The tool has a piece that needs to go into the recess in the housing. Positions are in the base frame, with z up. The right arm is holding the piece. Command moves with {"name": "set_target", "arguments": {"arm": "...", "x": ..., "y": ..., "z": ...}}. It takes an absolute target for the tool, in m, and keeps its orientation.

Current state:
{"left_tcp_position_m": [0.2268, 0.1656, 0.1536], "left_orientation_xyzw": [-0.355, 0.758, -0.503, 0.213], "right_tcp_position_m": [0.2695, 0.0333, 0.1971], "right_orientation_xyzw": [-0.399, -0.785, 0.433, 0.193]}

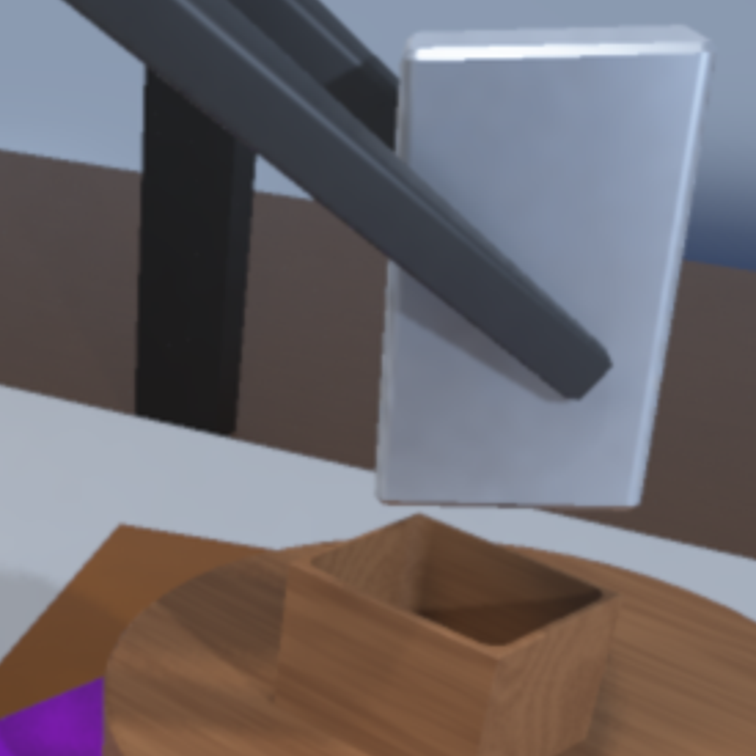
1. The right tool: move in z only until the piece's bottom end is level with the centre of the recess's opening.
{"name": "set_target", "arguments": {"arm": "right", "x": 0.2695, "y": 0.0333, "z": 0.1779}}
